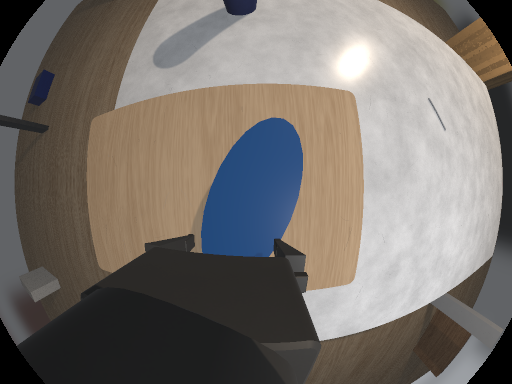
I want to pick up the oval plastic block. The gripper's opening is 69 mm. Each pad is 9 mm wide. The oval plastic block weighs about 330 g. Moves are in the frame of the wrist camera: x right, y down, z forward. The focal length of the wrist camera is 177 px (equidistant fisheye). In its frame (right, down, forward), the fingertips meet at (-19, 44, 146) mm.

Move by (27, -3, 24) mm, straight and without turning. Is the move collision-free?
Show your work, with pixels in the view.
Path of the gripper's tip: (233, 243) to (263, 234)
Height above the table: 50 mm to 26 mm
After 25 mm, a finger hits the oval plastic block at (213, 239).
Answer: No

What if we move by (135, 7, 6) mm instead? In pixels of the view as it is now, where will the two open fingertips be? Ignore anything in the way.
(340, 244) and (391, 239)

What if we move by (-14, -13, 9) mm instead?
(183, 223) and (257, 228)

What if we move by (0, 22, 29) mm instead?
(204, 253) and (270, 256)

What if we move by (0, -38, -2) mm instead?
(192, 197) and (274, 200)
